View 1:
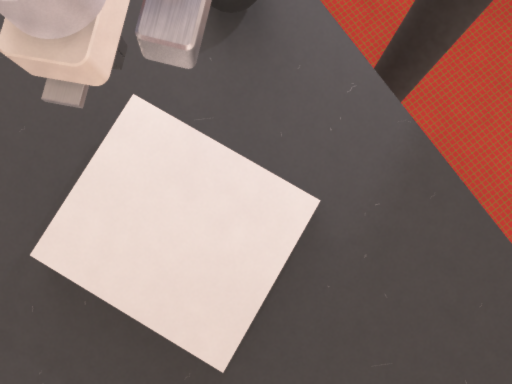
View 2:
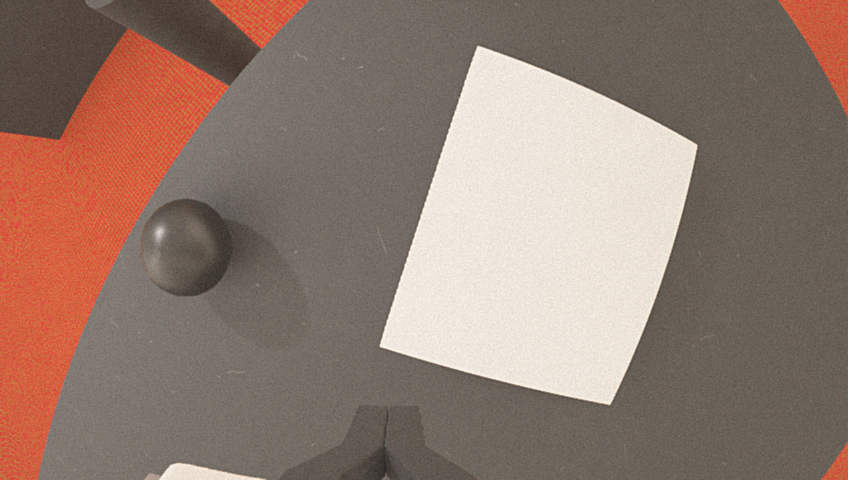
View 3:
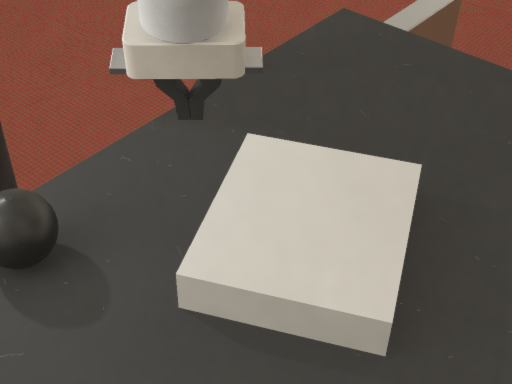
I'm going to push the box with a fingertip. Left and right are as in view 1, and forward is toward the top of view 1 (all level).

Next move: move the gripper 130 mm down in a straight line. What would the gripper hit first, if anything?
Nothing
